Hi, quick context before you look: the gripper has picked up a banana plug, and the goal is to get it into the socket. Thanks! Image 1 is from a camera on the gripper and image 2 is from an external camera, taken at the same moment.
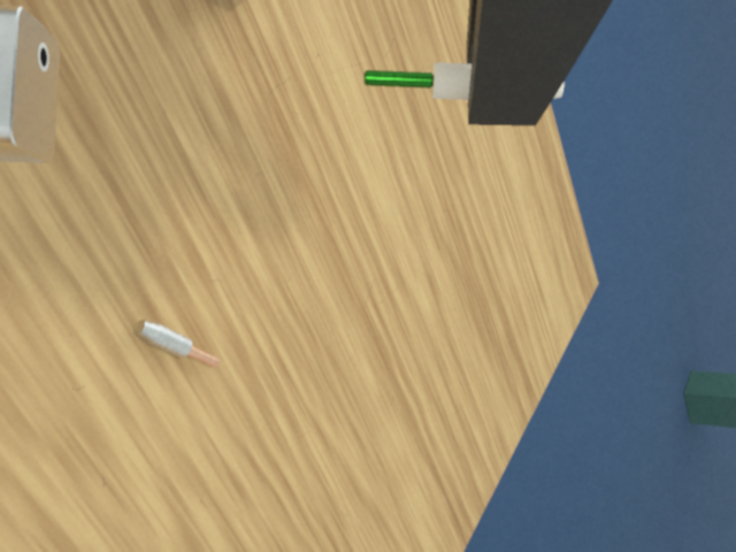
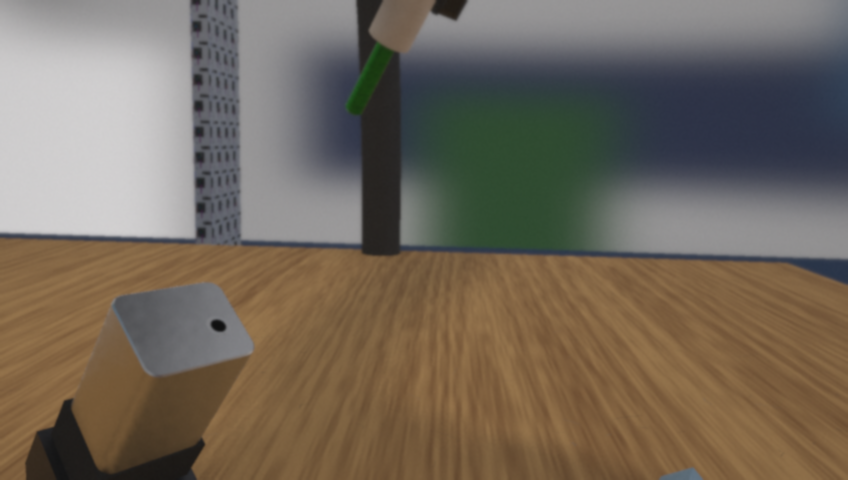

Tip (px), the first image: [364, 77]
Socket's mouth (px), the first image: [43, 57]
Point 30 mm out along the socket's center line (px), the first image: [165, 62]
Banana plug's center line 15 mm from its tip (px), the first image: [421, 80]
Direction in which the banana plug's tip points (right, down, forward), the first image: [-1.00, -0.04, -0.01]
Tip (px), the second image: [352, 111]
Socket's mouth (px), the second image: [218, 325]
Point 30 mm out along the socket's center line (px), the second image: [257, 253]
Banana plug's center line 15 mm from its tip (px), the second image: [382, 52]
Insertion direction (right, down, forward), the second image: [-0.49, 0.69, 0.53]
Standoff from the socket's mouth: 80 mm
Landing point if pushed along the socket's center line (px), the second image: [225, 338]
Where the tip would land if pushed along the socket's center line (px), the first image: [50, 63]
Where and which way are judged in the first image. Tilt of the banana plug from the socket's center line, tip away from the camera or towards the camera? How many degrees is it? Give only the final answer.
2° away
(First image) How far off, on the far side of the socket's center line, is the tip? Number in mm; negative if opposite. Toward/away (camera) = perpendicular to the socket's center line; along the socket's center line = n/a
4
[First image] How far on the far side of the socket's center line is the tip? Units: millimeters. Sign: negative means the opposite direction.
4
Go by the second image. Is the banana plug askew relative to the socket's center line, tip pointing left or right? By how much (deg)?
2° right
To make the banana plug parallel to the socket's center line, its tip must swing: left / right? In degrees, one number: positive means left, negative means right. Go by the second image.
2
